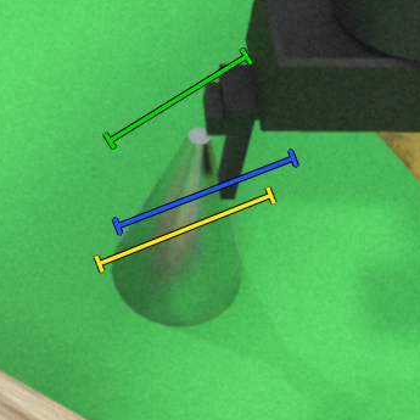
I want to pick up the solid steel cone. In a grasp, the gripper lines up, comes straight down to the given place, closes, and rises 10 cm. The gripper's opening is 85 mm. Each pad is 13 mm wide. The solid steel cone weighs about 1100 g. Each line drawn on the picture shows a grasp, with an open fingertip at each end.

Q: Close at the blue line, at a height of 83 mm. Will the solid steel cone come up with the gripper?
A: No.
